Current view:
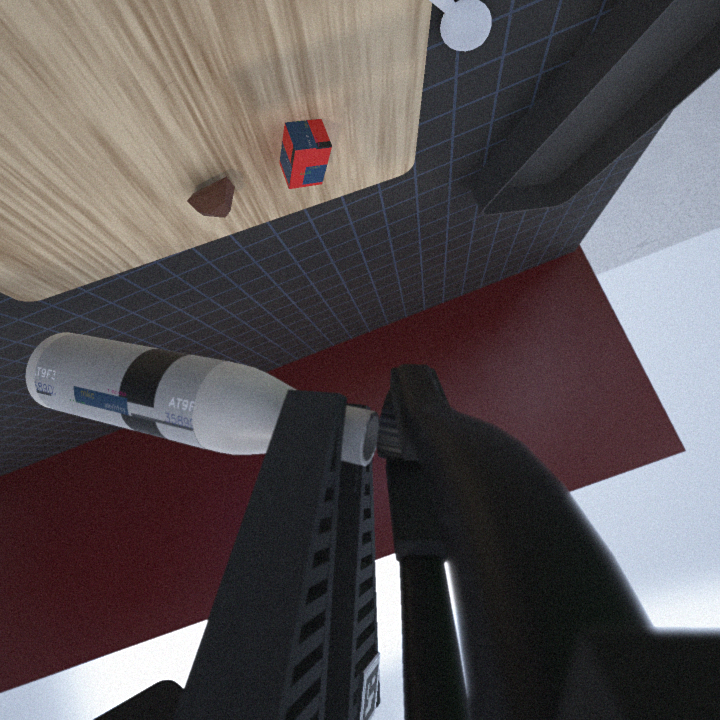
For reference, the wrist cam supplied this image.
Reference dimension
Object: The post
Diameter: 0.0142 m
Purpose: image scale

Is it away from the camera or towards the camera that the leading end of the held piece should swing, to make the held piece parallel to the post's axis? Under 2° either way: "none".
away

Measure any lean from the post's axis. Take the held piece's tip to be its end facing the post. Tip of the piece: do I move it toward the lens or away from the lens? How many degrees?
Away from the lens, 4°

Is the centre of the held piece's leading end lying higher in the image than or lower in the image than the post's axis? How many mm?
5 mm higher

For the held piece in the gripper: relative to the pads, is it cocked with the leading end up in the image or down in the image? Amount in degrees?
Can't tell exactly from this view: probably between 8° up and 21° down. I'd look again from closer, or from another side.
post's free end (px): [371, 438]
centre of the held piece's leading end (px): [387, 421]
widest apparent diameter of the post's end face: 55 px
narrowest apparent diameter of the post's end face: 15 px
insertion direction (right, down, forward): [-0.93, -0.15, 0.34]
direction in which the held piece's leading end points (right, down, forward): [-0.95, -0.16, 0.28]
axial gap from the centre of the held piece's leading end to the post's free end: 3 mm
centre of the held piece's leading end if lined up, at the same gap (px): [380, 440]
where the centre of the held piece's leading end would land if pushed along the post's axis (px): [377, 419]
